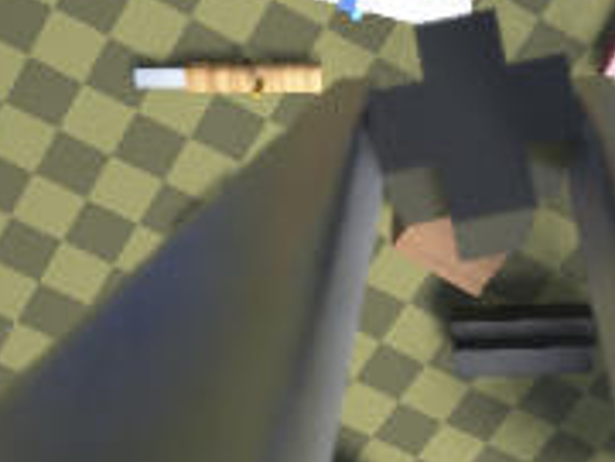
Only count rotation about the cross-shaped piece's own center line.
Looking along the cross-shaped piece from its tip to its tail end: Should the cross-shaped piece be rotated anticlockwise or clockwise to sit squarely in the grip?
Anticlockwise
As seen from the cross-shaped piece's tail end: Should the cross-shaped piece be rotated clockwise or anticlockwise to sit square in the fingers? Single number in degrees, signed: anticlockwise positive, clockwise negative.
-11
